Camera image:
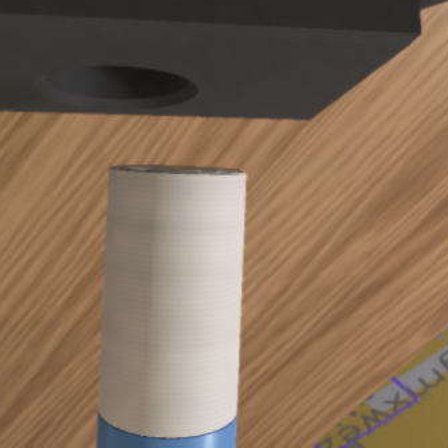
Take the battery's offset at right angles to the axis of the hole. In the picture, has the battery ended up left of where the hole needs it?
No
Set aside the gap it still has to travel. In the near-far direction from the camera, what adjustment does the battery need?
Move it farther from the camera.
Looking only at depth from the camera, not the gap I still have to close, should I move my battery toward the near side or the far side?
Toward the far side.
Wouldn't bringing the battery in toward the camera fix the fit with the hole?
No
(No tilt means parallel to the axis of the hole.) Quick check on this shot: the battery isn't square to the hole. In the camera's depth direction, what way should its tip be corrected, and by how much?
Away from the camera, 11°
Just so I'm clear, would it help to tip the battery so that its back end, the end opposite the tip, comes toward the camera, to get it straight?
Yes
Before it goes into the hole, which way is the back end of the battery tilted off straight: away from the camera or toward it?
The back end is tilted 11° away from the camera.
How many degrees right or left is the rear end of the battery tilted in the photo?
2° left.
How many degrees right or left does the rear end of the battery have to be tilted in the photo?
2° right.
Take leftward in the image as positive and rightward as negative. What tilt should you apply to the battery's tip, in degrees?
2°
